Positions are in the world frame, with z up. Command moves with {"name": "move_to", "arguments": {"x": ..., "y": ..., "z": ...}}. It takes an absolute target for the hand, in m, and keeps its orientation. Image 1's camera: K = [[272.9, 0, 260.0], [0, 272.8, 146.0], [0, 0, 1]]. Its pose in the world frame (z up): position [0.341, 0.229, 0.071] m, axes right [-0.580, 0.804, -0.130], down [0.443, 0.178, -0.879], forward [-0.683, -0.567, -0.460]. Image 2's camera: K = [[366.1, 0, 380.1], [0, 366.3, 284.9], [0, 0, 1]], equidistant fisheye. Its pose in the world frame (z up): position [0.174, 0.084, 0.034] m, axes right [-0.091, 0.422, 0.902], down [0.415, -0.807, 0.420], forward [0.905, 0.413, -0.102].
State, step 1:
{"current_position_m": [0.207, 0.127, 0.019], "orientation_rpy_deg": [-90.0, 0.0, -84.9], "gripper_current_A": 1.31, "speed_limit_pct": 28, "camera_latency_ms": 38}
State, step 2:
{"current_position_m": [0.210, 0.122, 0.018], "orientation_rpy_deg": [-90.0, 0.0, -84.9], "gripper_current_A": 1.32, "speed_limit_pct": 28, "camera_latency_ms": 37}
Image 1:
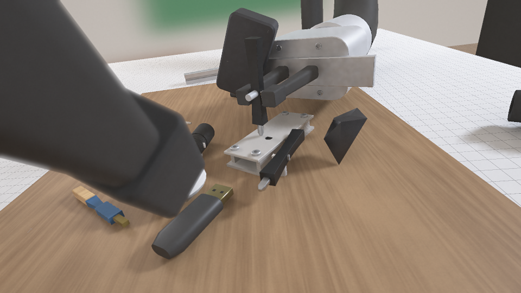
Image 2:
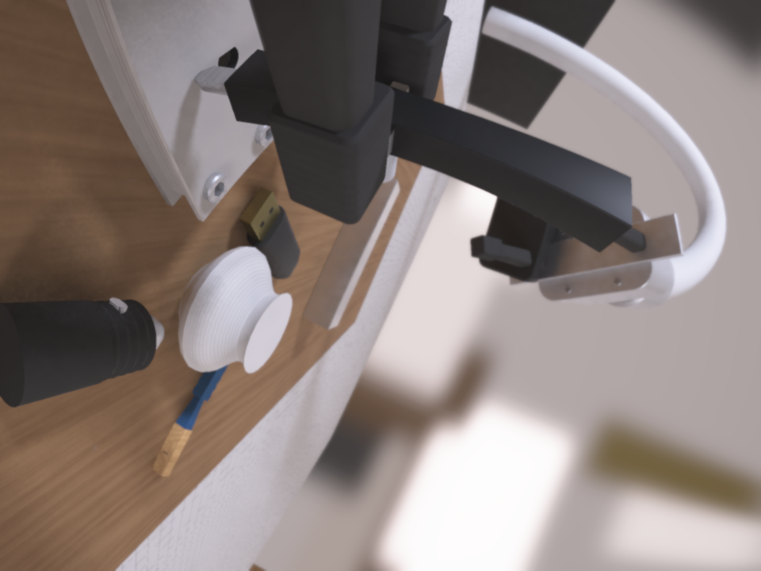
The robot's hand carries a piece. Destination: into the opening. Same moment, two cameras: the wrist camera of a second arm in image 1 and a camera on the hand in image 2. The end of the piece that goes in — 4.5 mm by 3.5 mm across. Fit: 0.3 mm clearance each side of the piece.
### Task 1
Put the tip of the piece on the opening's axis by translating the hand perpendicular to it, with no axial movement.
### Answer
{"name": "move_to", "arguments": {"x": 0.211, "y": 0.129, "z": 0.018}}

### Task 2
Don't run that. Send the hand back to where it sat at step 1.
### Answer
{"name": "move_to", "arguments": {"x": 0.207, "y": 0.127, "z": 0.019}}
